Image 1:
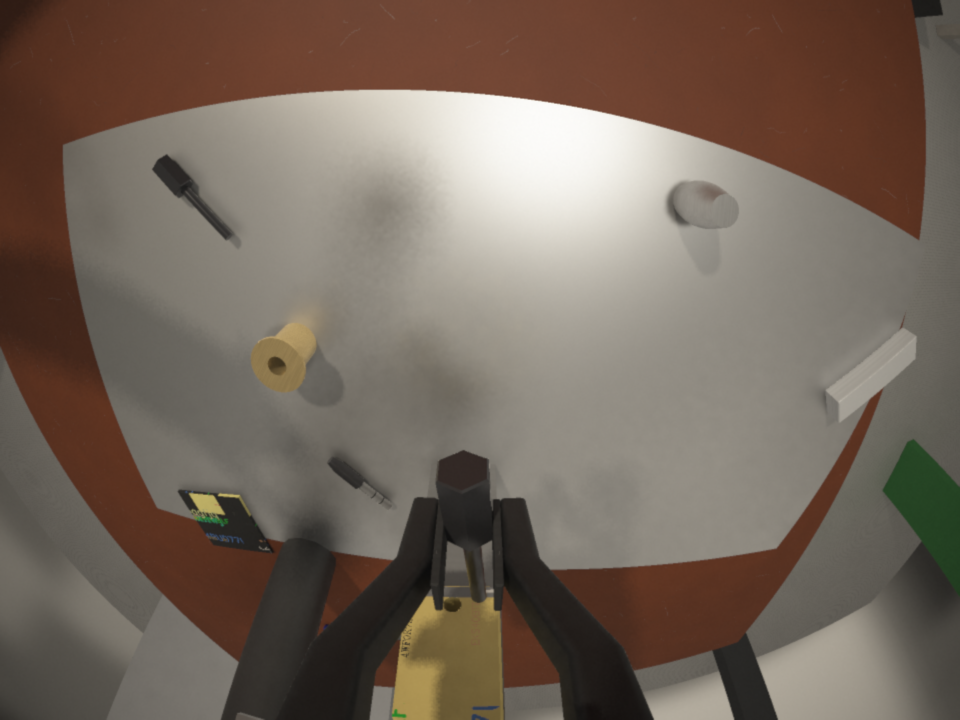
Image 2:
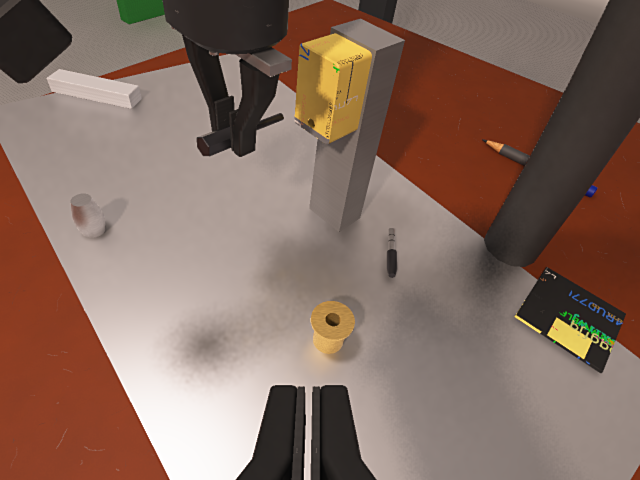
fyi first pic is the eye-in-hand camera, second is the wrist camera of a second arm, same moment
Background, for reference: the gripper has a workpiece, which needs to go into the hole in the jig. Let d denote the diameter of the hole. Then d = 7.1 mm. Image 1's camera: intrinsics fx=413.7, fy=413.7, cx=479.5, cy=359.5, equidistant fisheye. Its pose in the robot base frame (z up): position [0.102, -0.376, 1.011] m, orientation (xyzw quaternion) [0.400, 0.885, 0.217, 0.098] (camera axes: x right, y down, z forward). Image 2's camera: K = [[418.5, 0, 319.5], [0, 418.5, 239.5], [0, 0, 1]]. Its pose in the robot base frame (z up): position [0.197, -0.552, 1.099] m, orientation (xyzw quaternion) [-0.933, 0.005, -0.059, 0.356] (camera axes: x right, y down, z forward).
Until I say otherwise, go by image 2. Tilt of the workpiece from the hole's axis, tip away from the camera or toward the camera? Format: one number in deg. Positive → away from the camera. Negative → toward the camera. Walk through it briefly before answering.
Tip at (281, 116)
50 mm back along its center line: (224, 138)
If it were straight, that would be at (222, 141)
The difference has a component of 3.0 px toward the camera
At about 0.71 px/mm, that's 3.0 / 0.71 = 4.2 mm
Its back end leans asin(4.2 / 50) = 5° that way, so its tip points away from the camera
Answer: 5

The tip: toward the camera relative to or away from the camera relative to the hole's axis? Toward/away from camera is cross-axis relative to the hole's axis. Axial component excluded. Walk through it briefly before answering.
Image 2: tip at (281, 116), hole at (311, 123)
Image 1: tip at (478, 596), hole at (452, 604)
Let g be the gap along the axis, d the offset away from image 2's camera, and s the offset downward in image 2
s ≈ -12.7 mm
In image 2 it looks 17.5 mm out along the axis: 0.79 g + 0.62 d + 0.02 s = 17.5
In image 1 it looks 9.5 mm across the axis (right is positive): 0.83 d - 0.56 s = 9.5
Solving: g = 20.2 mm, d = 2.9 mm
Answer: Away

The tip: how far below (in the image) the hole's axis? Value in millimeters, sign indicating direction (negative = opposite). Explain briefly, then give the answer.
Tip at (281, 116), hole at (311, 123)
Gap along the axis ≈ 20.2 mm
Pushed straight in, it lands at (302, 107)
Its miss has a component of 18.0 px up in the image
Scale that way ≈ 1.42 px/mm
Offset = 18.0 / 1.42 = 12.7 mm
Answer: -12.7

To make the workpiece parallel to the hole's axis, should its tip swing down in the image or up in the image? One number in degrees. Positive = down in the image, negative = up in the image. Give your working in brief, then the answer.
Tip at (281, 116)
50 mm back along its center line: (224, 138)
If it were straight, that would be at (222, 141)
The difference has a component of 1.2 px up in the image
At about 1.64 px/mm, that's 1.2 / 1.64 = 0.7 mm
Its back end leans asin(0.7 / 50) = 1° that way, so its tip points down in the image
Answer: -1
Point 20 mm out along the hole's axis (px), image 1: (449, 578)
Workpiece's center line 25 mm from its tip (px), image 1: (474, 561)
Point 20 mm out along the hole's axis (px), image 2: (290, 132)
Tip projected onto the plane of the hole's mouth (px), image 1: (479, 620)

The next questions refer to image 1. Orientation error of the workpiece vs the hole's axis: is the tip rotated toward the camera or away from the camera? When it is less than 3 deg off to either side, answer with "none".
Away

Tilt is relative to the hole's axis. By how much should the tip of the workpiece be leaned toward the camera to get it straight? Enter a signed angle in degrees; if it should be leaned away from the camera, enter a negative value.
4°
